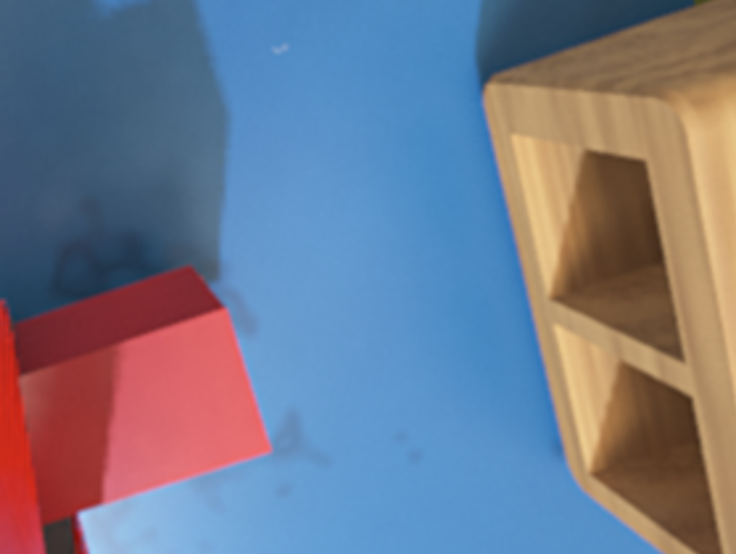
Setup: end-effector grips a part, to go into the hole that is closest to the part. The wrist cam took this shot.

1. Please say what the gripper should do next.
It's lined up and straight, so push it straight in.
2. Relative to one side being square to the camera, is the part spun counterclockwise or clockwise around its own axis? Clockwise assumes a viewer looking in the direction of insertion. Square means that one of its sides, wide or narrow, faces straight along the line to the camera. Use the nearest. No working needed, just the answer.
clockwise
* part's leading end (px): [228, 351]
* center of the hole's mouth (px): [590, 239]
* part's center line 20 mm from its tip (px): [102, 393]
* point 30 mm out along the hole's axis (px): [389, 304]
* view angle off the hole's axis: 61.7°
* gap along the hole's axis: 54 mm
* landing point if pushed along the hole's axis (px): [586, 234]
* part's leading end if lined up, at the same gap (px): [230, 356]
